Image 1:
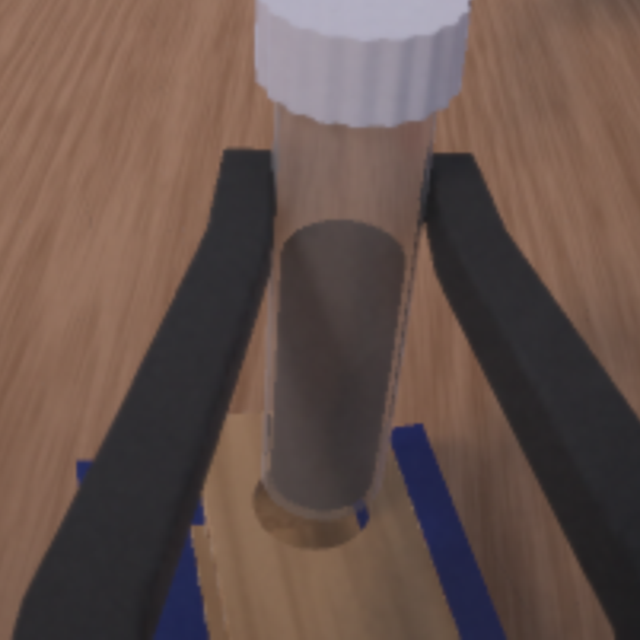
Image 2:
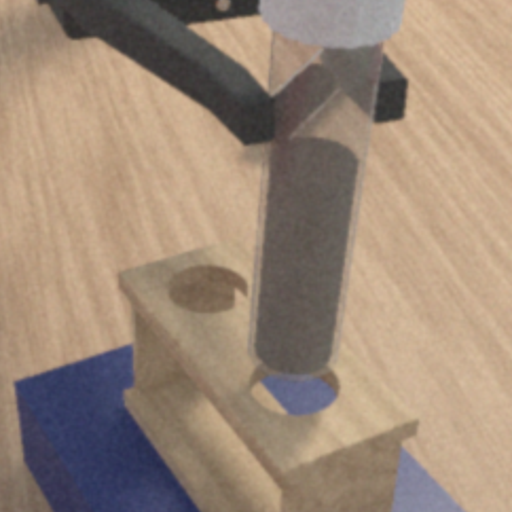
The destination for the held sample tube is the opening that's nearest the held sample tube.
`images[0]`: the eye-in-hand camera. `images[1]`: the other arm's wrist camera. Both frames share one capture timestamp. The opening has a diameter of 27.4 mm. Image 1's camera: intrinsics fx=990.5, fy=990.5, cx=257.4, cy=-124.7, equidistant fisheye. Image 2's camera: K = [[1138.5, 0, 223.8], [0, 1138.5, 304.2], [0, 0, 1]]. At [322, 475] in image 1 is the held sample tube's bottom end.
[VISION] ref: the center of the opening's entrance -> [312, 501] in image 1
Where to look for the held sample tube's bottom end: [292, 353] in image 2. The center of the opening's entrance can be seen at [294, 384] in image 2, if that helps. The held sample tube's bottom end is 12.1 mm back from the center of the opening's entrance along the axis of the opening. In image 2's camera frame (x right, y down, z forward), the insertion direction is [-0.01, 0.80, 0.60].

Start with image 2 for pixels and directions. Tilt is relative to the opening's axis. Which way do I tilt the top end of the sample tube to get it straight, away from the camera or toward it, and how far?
Away from the camera, 1.8 degrees
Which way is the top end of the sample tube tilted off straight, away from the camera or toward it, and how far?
Toward the camera, 1.8 degrees
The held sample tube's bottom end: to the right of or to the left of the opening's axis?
Left
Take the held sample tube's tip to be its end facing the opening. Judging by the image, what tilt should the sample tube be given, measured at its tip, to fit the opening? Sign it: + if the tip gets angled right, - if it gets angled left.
2.0°
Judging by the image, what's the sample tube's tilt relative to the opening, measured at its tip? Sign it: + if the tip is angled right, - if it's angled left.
-2.0°
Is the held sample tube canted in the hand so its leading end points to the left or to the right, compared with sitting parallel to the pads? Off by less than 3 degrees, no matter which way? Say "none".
none
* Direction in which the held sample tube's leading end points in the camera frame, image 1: [-0.02, 0.95, 0.32]
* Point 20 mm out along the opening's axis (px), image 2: [298, 332]
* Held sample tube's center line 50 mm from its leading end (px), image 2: [308, 212]
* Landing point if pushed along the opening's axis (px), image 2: [290, 384]
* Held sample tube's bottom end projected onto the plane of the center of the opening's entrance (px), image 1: [317, 503]
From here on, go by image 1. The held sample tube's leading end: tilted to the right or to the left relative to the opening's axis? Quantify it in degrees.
Right, 1.5 degrees
